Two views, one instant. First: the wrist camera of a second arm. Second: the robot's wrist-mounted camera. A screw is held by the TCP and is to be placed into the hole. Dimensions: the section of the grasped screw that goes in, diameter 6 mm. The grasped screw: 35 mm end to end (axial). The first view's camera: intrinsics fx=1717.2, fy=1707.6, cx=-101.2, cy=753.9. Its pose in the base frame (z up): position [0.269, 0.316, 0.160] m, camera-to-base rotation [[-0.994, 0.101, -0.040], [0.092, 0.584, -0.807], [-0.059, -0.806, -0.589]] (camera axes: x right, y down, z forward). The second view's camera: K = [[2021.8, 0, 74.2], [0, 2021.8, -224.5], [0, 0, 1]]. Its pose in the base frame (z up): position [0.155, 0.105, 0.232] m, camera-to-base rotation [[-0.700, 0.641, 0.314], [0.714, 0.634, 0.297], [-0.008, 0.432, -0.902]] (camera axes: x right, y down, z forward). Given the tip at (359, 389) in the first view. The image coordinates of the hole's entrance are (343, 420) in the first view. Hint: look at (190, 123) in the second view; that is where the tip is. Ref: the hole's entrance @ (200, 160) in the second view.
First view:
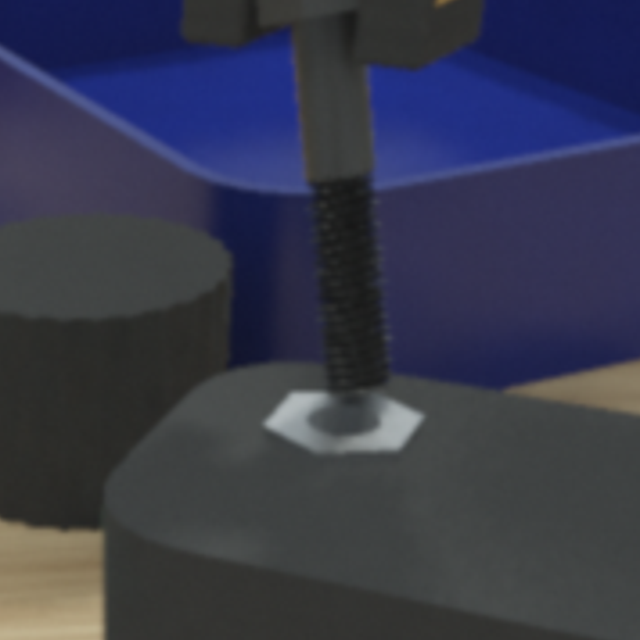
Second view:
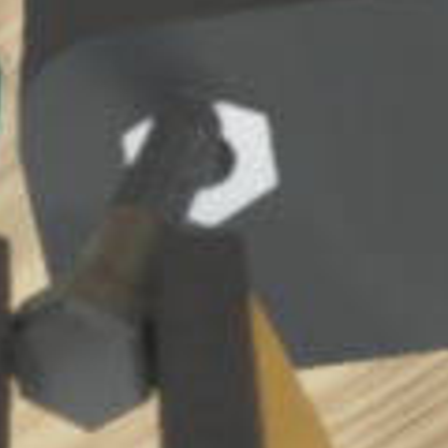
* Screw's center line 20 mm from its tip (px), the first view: (338, 154)
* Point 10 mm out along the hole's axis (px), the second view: (206, 236)
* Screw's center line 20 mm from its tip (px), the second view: (130, 251)
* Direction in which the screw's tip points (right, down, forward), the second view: [0.27, -0.31, 0.91]
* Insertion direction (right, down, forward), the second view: [0.01, -0.43, 0.90]
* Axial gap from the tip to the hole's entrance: 0.9 mm
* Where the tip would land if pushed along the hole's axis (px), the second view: (189, 116)
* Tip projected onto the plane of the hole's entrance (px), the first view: (357, 399)

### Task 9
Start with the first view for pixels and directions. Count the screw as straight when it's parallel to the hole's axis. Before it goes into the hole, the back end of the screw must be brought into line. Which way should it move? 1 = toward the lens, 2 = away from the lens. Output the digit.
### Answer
1

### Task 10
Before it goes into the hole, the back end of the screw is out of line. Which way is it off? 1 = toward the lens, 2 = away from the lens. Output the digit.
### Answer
2

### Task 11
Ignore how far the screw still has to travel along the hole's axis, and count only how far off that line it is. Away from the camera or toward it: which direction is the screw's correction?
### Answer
Toward the camera.

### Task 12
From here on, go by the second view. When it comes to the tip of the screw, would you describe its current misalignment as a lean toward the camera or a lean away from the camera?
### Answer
Away

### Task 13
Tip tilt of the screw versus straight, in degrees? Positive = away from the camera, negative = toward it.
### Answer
+8°
